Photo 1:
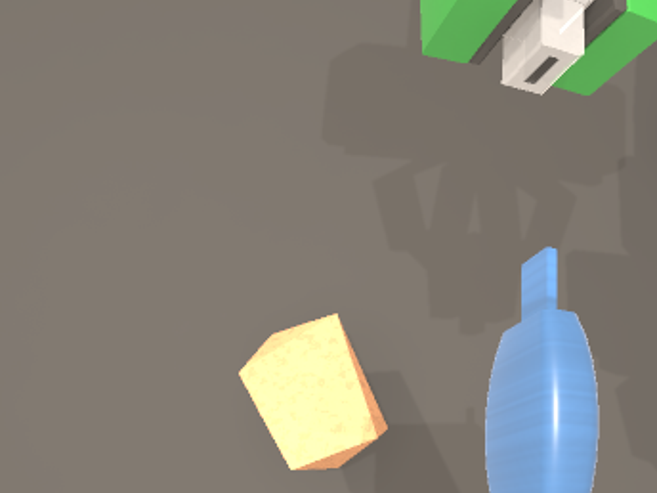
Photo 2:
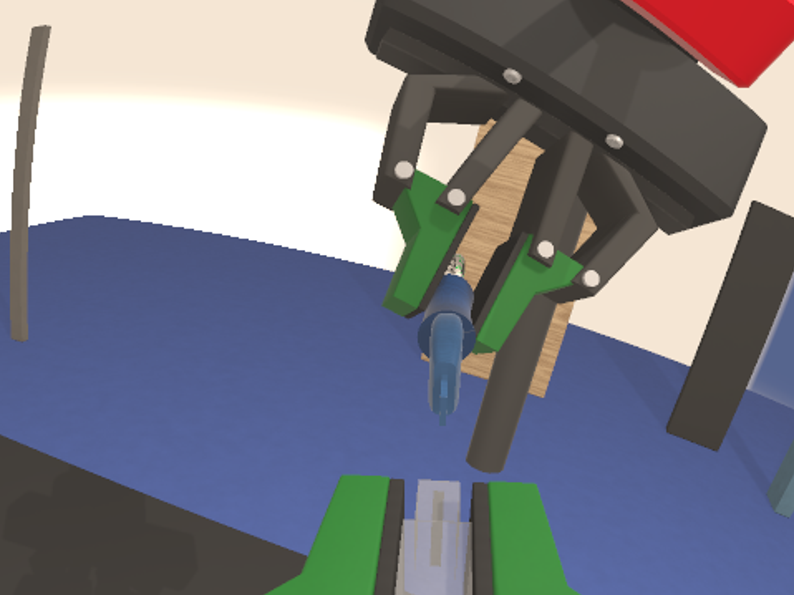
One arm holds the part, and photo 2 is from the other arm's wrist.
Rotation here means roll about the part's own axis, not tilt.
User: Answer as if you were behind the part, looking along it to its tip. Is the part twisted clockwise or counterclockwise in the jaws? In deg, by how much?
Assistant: clockwise, 27 degrees
